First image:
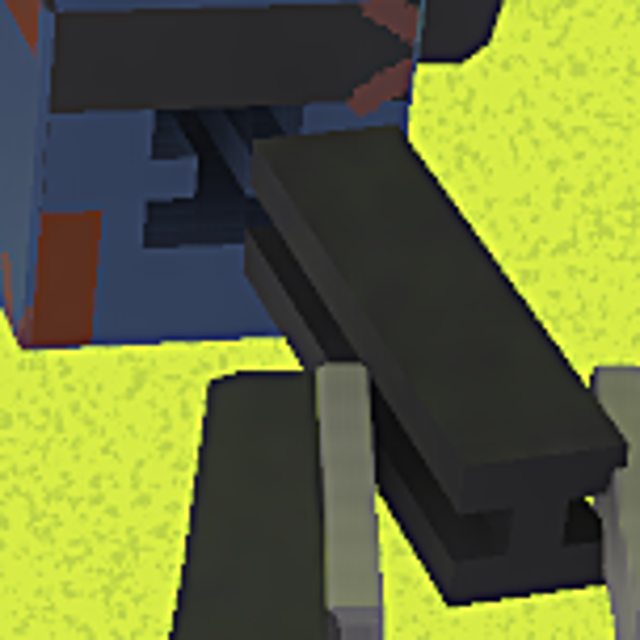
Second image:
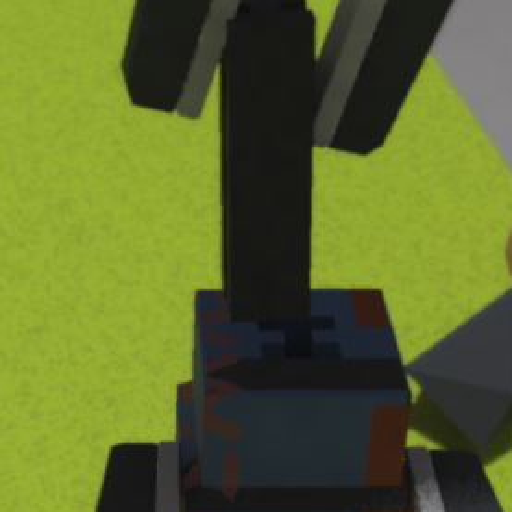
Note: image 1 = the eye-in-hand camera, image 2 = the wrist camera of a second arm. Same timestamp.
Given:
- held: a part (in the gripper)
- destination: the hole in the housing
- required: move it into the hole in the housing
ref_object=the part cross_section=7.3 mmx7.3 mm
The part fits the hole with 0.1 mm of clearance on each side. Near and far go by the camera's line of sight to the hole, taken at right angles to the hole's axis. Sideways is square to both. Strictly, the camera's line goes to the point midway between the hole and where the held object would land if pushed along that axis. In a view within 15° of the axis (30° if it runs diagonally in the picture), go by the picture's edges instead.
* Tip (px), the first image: [319, 198]
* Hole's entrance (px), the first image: [222, 177]
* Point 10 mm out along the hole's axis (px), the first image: [280, 272]
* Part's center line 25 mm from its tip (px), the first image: [514, 491]
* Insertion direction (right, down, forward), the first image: [-0.22, -0.51, 0.83]
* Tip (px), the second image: [264, 301]
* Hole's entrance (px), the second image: [298, 336]
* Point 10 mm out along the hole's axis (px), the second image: [306, 243]
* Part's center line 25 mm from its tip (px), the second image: [265, 38]
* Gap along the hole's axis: 4.4 mm
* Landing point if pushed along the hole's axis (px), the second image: [262, 341]
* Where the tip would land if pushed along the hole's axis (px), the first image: [293, 157]
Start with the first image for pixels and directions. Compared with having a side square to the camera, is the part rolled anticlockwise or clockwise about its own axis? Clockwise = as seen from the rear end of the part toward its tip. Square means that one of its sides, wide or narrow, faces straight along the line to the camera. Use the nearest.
Clockwise
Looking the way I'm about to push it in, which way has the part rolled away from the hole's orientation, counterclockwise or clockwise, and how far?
Counterclockwise, 3°.
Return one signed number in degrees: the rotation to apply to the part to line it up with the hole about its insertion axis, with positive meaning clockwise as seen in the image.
3
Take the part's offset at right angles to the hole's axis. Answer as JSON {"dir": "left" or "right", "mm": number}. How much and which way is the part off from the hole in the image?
{"dir": "right", "mm": 3.4}
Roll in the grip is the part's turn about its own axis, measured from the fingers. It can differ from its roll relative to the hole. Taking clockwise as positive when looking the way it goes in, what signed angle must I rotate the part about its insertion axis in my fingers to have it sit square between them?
-4°
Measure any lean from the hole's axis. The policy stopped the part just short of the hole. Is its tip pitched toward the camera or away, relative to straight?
Its tip is pitched toward the camera.
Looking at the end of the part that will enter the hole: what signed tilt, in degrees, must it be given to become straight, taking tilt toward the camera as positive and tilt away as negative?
-4°
